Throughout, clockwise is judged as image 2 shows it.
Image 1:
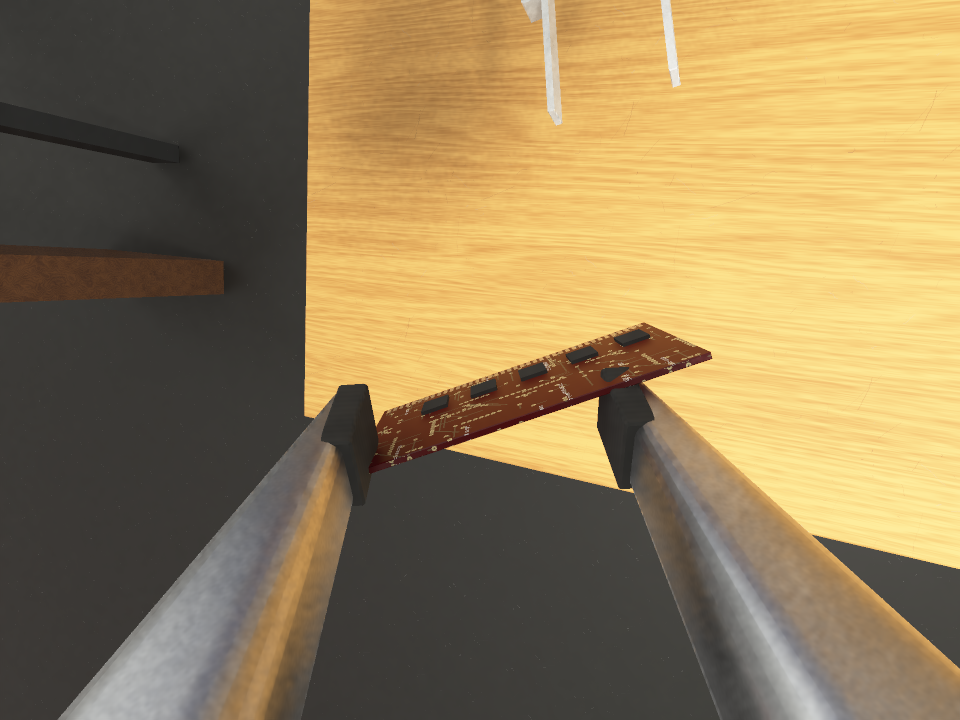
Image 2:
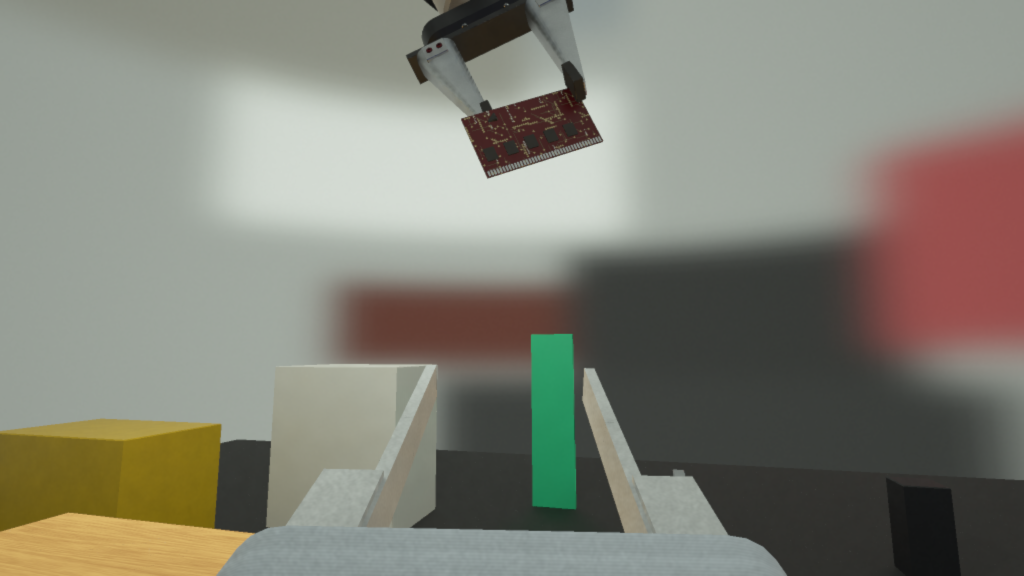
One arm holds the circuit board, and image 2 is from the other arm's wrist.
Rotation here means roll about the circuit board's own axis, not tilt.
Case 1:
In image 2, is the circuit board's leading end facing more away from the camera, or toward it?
Toward
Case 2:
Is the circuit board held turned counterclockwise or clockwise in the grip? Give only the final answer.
Clockwise
